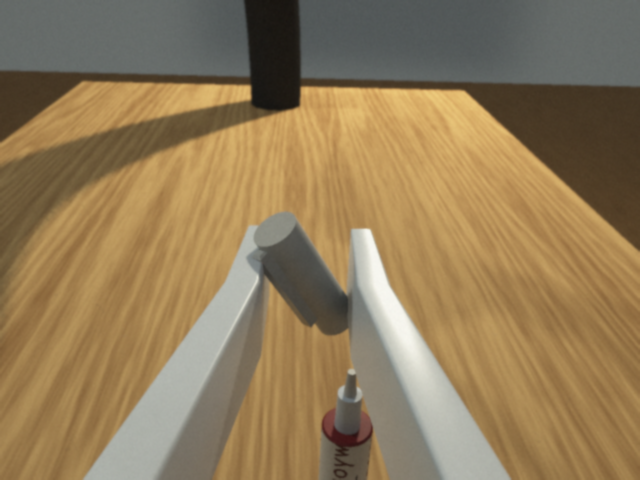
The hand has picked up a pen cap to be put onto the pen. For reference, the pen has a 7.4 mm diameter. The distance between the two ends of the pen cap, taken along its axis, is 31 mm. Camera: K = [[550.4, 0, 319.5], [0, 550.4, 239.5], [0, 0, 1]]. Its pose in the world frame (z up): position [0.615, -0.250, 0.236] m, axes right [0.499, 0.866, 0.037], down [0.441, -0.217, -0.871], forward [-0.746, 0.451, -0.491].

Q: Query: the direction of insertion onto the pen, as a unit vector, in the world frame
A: [0.00, 0.00, -1.00]

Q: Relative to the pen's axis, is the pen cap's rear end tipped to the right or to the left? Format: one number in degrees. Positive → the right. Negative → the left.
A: -26

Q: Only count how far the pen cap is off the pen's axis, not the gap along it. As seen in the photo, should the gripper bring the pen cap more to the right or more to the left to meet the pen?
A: It should bring it more to the right.

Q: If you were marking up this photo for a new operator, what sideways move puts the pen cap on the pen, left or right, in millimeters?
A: Right, 4.7 mm

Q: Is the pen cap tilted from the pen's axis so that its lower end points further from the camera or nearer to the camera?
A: Further

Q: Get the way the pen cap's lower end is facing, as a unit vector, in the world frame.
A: [0.07, 0.49, -0.87]

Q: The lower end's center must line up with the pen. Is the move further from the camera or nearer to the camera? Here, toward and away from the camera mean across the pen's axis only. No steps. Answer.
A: Further

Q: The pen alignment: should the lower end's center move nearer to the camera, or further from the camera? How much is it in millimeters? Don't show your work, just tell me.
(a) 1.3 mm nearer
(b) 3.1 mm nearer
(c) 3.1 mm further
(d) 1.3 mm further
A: c
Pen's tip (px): (352, 371)
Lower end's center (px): (337, 319)
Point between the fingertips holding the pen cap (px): (308, 263)
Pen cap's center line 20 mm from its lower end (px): (299, 264)
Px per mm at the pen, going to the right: 3.8
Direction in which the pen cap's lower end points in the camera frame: [0.43, 0.68, 0.60]
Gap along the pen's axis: 19.2 mm
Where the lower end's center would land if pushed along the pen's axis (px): (333, 378)
